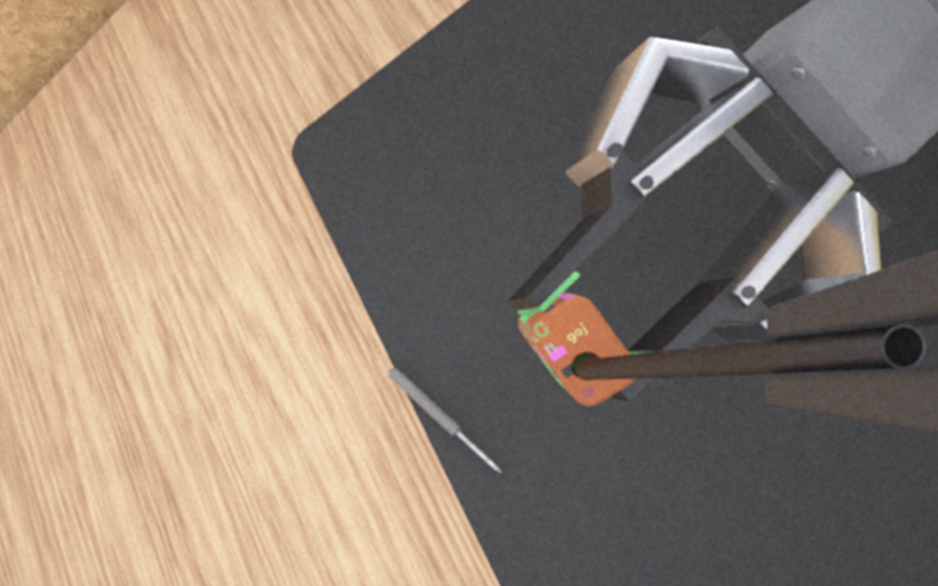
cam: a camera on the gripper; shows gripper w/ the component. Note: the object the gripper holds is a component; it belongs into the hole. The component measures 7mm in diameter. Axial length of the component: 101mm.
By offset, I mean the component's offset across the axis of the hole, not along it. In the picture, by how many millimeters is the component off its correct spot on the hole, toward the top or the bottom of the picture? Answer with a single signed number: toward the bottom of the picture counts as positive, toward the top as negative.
+0.7 mm

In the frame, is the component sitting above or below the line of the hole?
Below

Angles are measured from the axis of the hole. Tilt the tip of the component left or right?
Right

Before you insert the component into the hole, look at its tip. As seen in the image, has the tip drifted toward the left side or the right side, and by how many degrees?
The left side, 12 degrees

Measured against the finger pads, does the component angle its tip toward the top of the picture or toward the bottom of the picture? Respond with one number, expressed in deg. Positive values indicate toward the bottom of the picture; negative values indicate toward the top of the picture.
0

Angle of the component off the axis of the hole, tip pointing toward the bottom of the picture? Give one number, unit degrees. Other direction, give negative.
+13

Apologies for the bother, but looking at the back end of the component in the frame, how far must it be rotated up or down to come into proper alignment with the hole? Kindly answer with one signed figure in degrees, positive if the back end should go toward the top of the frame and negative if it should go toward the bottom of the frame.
-13°

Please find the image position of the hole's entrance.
(586, 365)

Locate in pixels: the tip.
(586, 369)

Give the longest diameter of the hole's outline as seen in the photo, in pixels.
32

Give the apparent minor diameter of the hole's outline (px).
28

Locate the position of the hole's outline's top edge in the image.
(588, 351)

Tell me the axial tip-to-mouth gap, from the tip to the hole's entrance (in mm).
3.5

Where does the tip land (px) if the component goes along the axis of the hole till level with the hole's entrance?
(583, 367)
